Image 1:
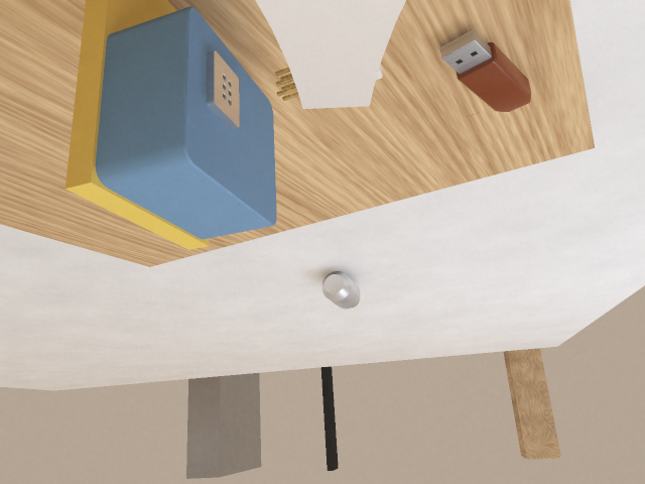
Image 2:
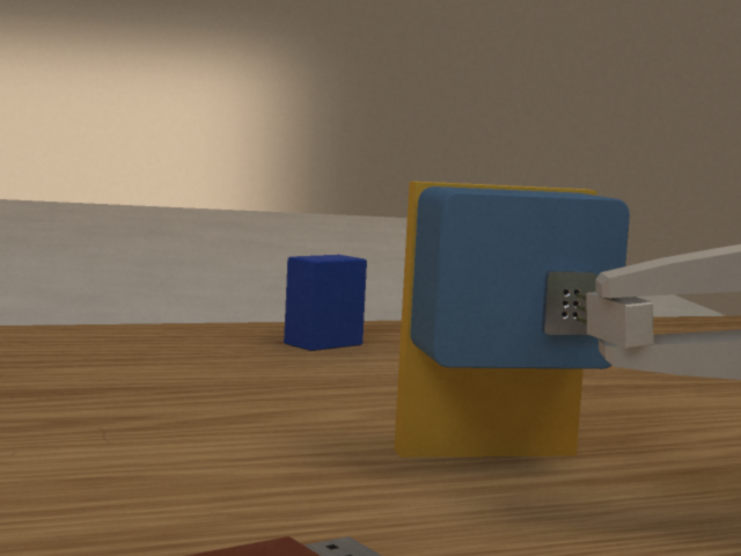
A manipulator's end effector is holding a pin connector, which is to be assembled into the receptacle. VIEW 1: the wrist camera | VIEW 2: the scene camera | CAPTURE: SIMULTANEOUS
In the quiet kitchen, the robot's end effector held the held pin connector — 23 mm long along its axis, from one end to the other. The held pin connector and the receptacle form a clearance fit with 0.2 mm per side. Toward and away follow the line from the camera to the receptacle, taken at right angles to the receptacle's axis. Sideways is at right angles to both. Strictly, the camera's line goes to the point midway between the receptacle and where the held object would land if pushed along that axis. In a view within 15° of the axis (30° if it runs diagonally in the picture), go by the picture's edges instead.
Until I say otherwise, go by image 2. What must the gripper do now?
Swing the pin connector's tail end 5° toward the camera, pivoting on its tip. Turn it 6° clockwise, as seen from its tail end. Move the pin connector 2.5 mm away from the camera. Then slide it straight in.

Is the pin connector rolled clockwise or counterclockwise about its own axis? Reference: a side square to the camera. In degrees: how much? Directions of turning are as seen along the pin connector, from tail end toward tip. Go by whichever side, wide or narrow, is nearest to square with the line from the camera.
Counterclockwise, 22°
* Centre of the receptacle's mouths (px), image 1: (227, 89)
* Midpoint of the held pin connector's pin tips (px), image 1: (279, 86)
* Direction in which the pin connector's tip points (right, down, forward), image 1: [-0.90, 0.19, 0.38]
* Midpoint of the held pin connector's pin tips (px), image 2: (583, 306)
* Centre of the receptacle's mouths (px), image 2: (571, 303)
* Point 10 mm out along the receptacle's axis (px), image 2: (588, 310)
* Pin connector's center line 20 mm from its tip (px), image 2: (631, 322)
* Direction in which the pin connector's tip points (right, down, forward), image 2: [-0.30, -0.13, 0.95]
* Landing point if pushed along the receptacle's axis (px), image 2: (562, 297)
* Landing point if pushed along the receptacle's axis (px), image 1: (231, 99)
